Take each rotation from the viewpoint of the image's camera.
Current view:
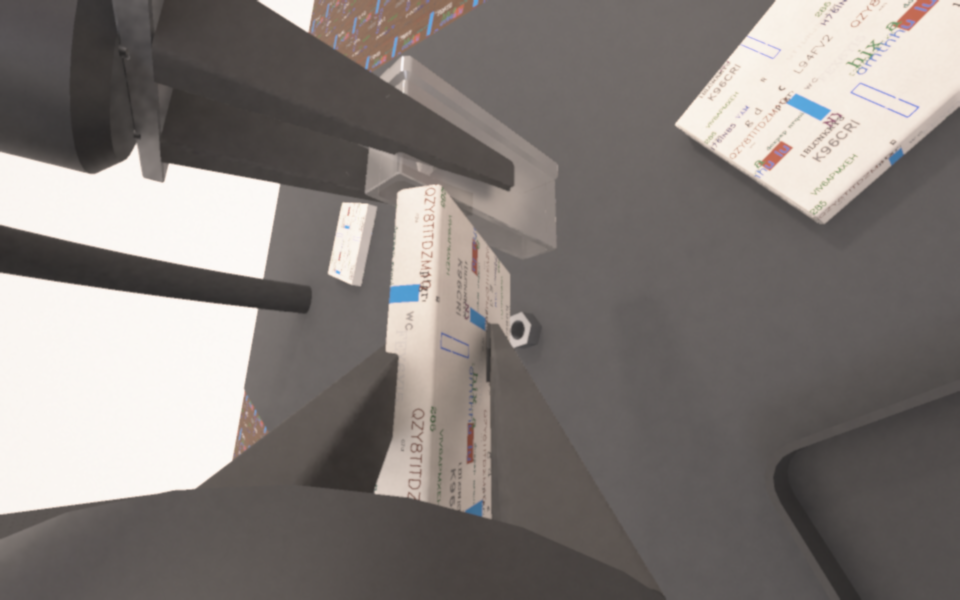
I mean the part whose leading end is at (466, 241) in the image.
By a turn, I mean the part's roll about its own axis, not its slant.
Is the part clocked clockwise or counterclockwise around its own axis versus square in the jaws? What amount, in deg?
17° counterclockwise
